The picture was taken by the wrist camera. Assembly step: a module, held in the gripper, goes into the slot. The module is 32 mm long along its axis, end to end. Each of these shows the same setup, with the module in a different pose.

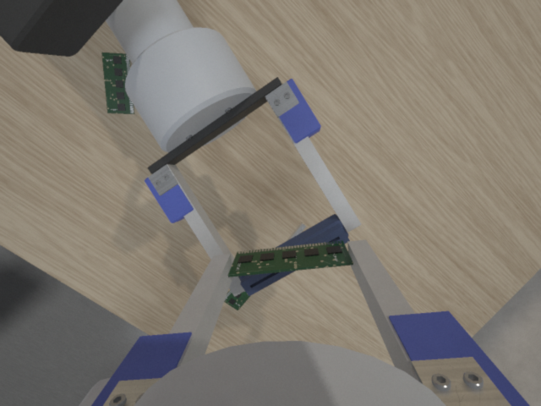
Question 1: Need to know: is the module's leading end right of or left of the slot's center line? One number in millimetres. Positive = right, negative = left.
-1.4

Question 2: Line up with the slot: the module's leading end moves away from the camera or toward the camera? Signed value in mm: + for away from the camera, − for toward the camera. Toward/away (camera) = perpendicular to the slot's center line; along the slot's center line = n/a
13.8
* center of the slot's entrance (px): [293, 263]
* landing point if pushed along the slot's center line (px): [289, 245]

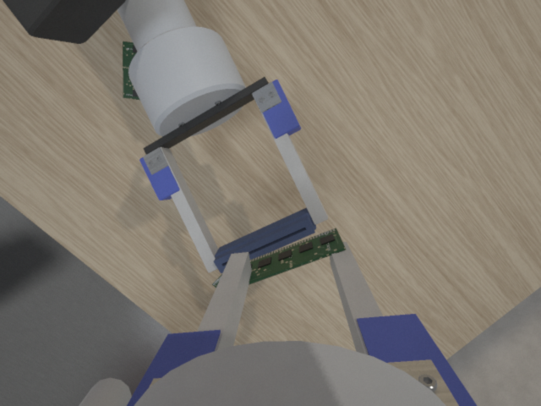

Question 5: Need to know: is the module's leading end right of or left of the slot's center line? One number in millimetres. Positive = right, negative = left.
16.7

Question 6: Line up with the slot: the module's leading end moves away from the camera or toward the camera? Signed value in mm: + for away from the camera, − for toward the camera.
13.8
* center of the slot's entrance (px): [262, 247]
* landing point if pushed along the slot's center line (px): [287, 234]

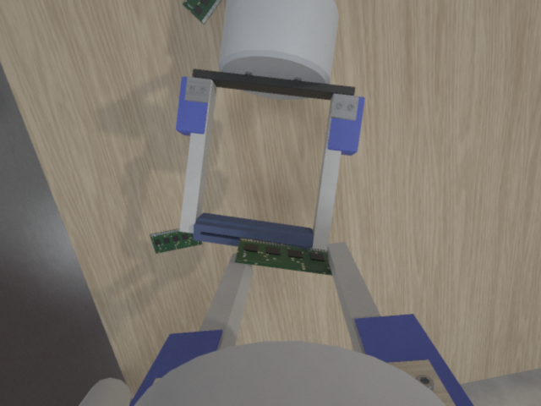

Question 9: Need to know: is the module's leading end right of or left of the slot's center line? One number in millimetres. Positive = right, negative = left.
28.5
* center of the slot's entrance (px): [251, 240]
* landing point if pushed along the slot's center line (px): [292, 244]

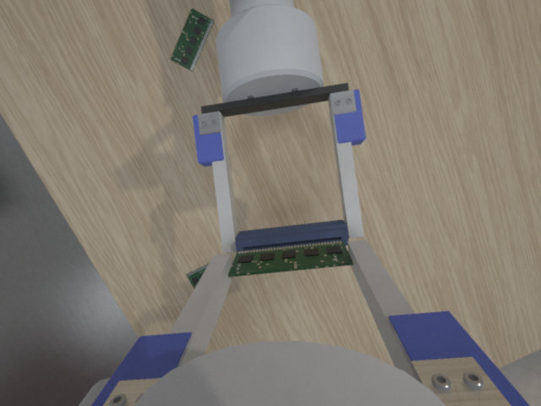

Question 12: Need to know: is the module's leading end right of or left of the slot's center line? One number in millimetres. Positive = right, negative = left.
-1.5

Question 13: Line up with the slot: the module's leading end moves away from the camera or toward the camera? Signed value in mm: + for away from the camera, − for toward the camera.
3.0
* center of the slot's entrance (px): [291, 243]
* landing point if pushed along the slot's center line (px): [289, 239]

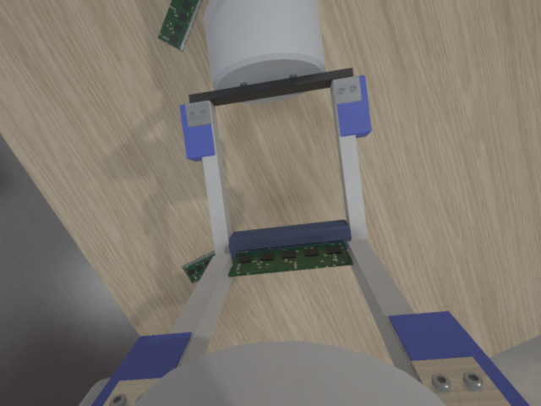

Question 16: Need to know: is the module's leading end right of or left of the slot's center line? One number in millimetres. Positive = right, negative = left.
0.0

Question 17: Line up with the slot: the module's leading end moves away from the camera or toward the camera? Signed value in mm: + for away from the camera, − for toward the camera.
0.0
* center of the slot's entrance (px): [289, 247]
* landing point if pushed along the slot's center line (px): [289, 247]

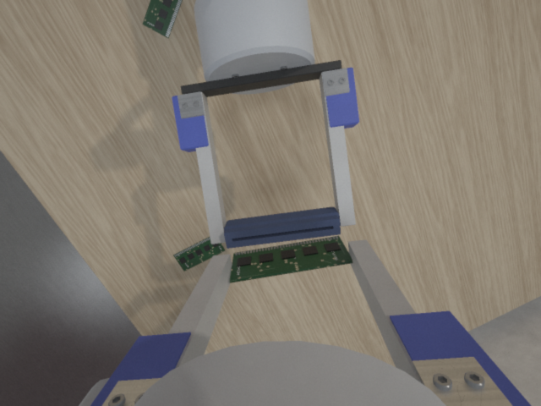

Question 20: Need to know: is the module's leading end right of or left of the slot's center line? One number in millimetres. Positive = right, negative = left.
2.2

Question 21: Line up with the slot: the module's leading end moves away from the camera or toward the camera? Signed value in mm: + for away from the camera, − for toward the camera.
-3.1
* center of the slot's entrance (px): [282, 233]
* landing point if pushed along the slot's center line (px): [285, 237]

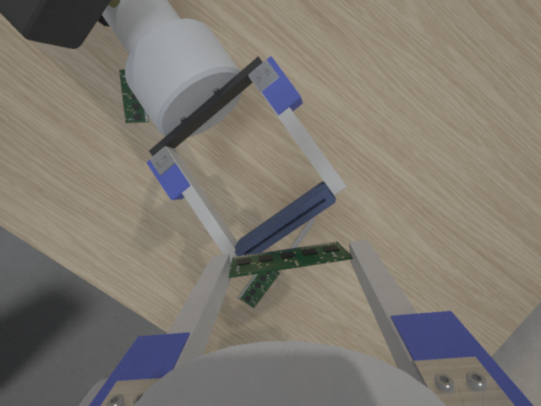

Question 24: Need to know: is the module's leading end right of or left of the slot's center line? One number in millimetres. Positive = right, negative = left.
3.0

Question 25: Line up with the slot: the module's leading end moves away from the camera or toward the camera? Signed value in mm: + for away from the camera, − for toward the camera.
-10.1
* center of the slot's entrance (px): [283, 227]
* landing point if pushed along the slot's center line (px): [286, 241]

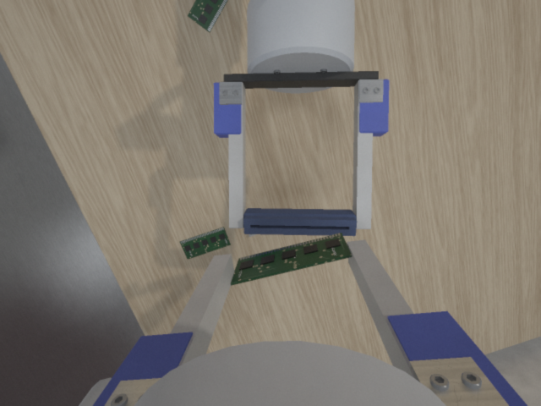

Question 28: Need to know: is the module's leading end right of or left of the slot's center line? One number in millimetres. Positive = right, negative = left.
-7.9

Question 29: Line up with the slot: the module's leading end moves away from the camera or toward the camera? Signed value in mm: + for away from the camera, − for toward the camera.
-6.0
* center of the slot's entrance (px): [299, 227]
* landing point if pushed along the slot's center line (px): [289, 235]
